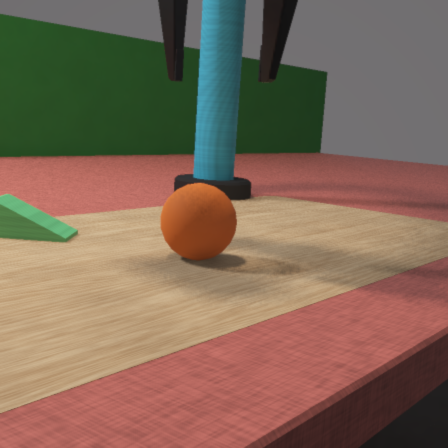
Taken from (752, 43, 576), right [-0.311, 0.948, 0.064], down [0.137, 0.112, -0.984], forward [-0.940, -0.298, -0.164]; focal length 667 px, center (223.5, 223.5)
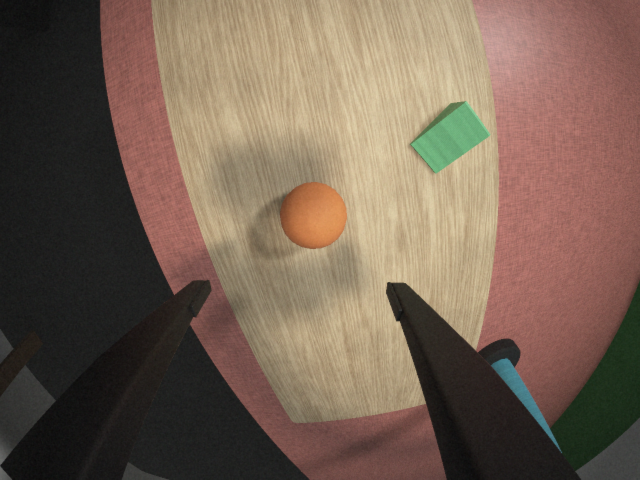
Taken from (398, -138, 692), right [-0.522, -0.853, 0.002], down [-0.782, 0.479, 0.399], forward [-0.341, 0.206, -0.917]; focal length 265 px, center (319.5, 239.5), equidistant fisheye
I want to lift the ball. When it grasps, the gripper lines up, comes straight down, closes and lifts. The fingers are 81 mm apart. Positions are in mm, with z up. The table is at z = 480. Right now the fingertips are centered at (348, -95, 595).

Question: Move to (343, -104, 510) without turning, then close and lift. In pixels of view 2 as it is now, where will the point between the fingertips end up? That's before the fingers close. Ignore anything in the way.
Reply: (319, 221)

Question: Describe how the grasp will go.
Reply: It's held firmly, and lifts cleanly.
